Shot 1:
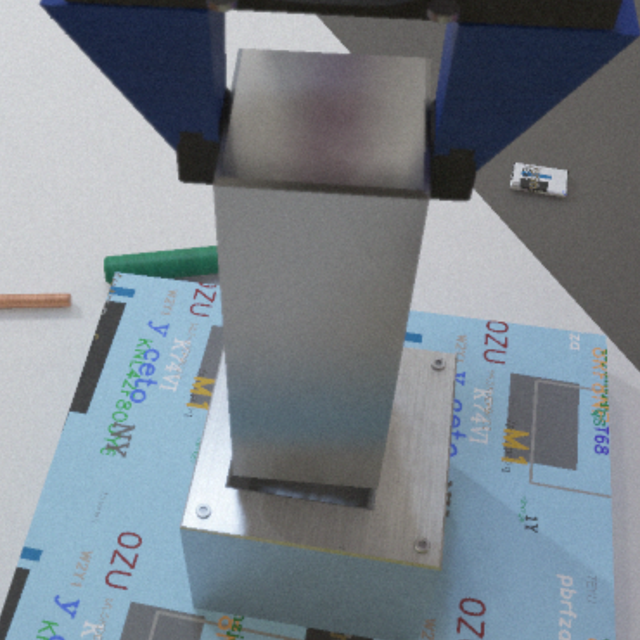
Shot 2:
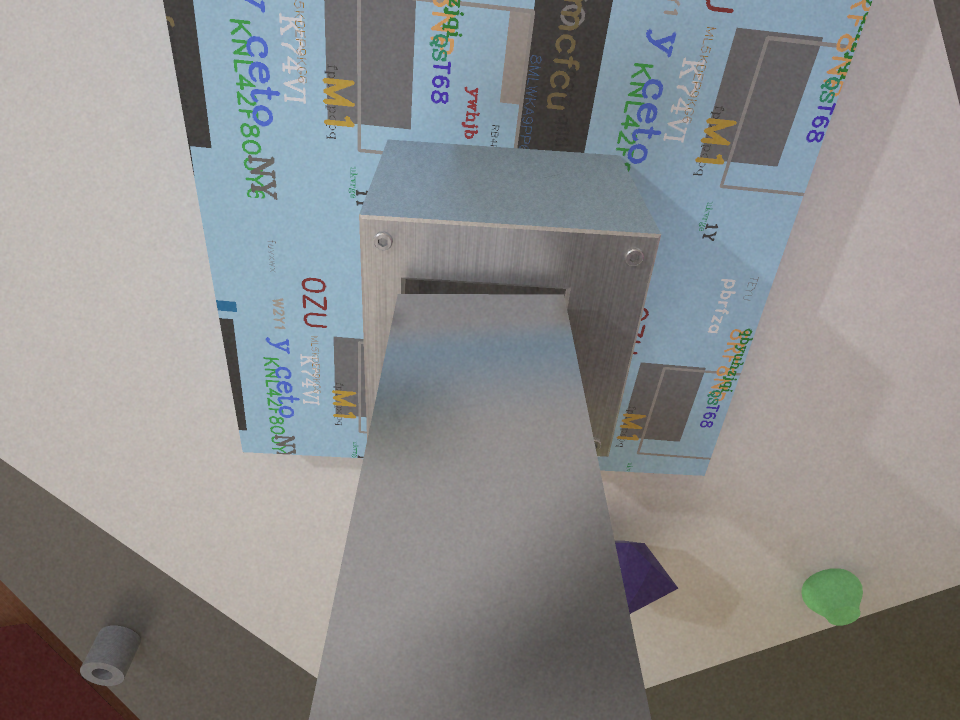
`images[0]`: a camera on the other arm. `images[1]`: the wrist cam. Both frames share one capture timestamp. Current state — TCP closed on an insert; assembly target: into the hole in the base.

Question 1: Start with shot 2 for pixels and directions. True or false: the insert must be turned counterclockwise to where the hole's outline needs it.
False

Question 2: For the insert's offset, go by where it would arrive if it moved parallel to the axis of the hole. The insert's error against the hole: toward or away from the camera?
Toward

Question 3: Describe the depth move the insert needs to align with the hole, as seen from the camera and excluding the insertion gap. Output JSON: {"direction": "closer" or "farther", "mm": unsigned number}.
{"direction": "farther", "mm": 1.1}

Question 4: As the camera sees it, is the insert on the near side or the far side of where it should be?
the near side
